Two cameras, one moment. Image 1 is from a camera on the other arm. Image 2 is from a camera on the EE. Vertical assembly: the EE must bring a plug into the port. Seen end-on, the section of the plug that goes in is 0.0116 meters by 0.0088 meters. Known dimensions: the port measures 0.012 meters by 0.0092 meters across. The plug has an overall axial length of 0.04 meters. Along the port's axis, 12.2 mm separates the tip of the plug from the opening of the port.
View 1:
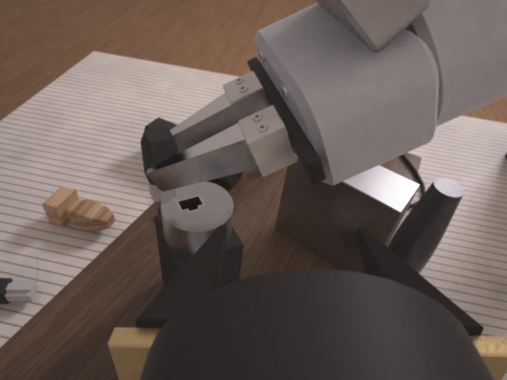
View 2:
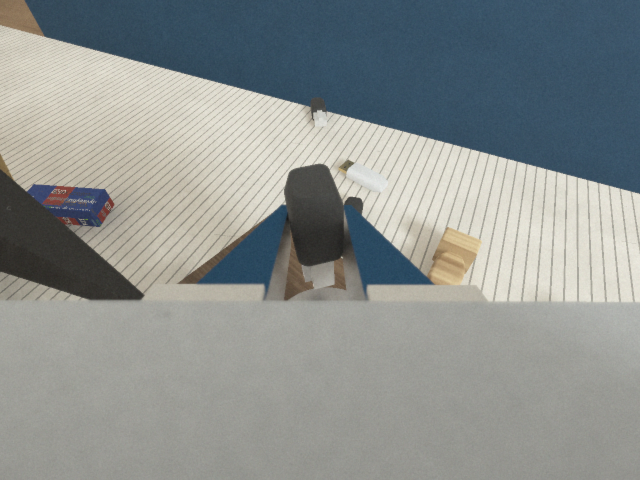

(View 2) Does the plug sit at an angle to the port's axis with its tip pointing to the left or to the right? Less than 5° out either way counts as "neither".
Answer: neither
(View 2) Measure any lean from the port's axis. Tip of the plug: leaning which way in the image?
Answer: Right
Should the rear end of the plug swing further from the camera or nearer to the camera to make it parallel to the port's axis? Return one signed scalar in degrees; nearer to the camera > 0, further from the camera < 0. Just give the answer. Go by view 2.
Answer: -1
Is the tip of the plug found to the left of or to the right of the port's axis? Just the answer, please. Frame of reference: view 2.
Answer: Left
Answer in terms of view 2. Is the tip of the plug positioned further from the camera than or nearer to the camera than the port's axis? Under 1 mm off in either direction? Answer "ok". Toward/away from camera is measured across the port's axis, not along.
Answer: Further
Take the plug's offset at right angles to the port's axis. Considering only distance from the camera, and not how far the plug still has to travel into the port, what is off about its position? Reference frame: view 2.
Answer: It is too far from the camera
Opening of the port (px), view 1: (190, 203)
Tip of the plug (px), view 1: (163, 195)
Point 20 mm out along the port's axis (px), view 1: (189, 175)
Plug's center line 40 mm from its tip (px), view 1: (158, 133)
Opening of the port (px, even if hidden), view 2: (332, 329)
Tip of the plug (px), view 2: (320, 272)
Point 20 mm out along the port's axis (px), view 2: (335, 299)
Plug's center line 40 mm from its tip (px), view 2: (311, 180)
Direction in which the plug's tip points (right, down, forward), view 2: [0.05, 0.62, 0.78]
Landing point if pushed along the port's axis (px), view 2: (319, 291)
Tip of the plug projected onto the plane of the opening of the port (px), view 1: (164, 211)
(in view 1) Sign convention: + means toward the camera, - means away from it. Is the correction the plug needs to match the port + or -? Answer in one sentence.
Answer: The correction is -.
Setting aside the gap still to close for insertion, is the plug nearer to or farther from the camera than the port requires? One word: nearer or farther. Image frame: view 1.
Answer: nearer
